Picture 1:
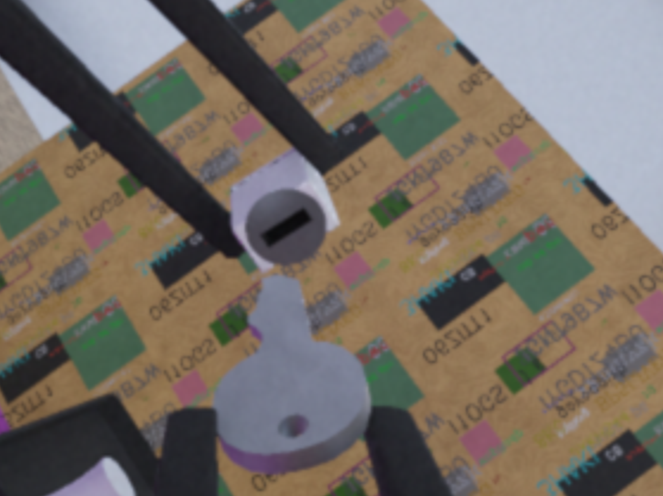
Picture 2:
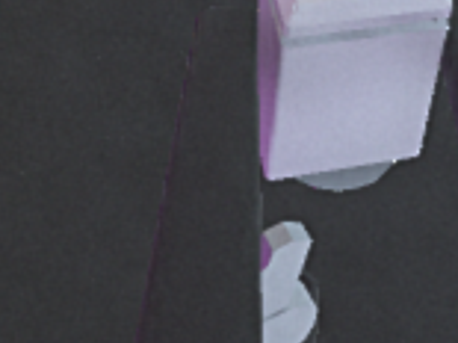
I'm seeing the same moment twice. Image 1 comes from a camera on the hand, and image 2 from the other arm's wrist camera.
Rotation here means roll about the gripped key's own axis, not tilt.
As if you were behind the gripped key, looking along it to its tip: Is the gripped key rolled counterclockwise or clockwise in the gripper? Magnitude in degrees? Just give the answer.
Counterclockwise, 16 deg
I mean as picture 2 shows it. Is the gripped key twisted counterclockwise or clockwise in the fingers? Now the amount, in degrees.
Clockwise, 16 deg
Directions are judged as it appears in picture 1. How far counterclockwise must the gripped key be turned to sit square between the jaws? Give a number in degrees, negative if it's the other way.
-16
